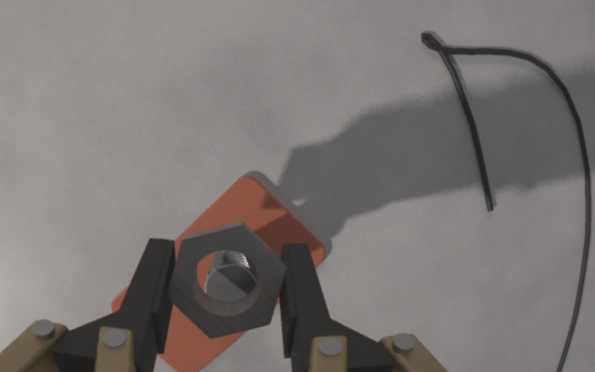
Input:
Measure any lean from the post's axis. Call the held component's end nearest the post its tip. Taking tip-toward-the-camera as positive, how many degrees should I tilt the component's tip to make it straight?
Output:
5.7 degrees

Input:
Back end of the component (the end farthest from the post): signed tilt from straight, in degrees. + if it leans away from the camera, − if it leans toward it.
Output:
-5.7°

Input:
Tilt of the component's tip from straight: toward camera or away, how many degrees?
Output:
Away, 5.7°

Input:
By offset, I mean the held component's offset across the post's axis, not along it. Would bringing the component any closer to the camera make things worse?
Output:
Yes

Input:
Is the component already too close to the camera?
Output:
Yes

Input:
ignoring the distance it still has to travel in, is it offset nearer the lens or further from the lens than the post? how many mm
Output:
nearer the lens, 7 mm

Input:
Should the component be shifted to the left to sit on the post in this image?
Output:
No

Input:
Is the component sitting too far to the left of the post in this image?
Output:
Yes
